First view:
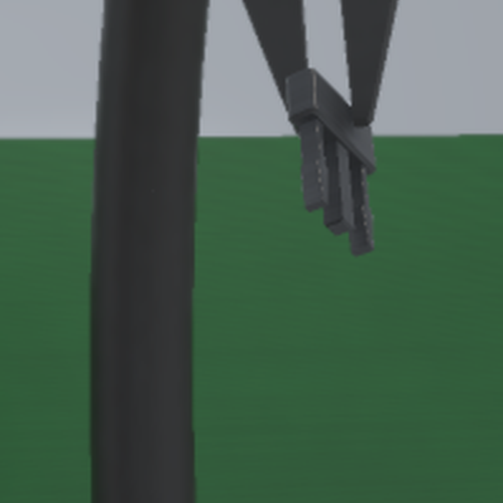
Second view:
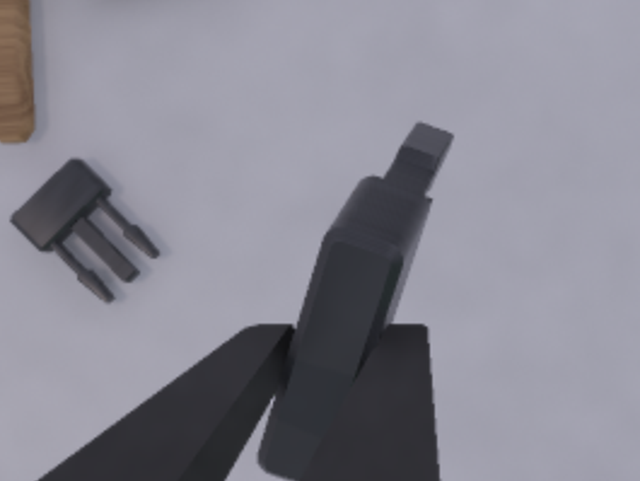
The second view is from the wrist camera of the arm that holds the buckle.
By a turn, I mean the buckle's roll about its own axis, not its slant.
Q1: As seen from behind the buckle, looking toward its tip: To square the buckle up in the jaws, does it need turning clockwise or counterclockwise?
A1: Counterclockwise
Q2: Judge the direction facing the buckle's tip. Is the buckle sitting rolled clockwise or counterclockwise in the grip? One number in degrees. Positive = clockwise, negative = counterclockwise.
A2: -21.1
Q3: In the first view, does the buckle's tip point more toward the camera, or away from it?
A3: Toward
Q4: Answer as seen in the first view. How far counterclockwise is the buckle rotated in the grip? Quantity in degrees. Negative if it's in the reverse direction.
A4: +21.1
